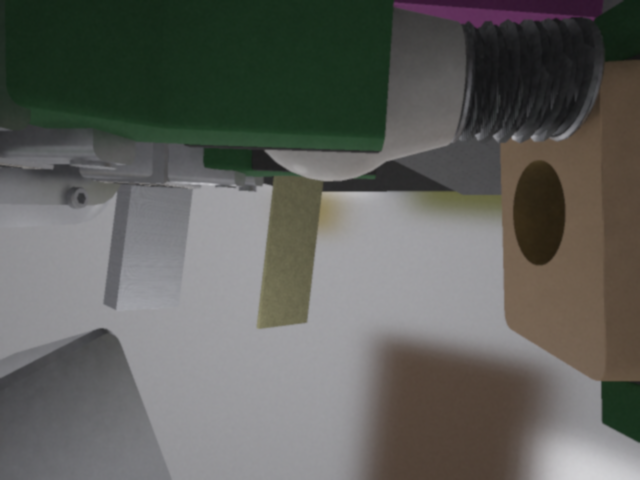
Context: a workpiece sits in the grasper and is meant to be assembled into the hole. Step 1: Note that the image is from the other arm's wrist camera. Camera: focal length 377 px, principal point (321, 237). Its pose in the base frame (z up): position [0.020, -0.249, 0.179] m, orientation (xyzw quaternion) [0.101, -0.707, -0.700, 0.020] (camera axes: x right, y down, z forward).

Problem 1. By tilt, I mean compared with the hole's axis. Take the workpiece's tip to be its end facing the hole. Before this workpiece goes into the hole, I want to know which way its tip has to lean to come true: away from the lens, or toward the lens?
Away from the lens
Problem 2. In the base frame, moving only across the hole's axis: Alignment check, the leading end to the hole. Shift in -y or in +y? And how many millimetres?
+y, 11.8 mm
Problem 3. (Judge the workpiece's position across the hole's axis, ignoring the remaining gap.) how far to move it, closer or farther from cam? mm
farther, 8.6 mm
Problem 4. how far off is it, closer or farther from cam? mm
closer, 8.6 mm
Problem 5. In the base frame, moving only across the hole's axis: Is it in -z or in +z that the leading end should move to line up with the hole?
+z
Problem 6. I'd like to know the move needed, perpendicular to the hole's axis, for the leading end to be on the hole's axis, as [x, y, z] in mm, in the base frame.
[-5.6, 11.8, 17.7]
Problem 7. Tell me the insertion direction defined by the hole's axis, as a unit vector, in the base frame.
[-0.96, -0.24, -0.14]
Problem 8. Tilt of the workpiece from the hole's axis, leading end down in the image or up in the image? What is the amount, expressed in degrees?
Down, 1 deg
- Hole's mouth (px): (535, 213)
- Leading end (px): (570, 82)
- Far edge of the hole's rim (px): (513, 207)
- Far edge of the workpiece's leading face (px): (544, 92)
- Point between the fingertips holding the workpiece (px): (382, 90)
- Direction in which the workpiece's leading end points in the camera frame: [1.00, 0.00, -0.10]
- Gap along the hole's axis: 0.4 mm
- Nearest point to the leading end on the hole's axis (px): (533, 213)
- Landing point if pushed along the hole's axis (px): (573, 82)
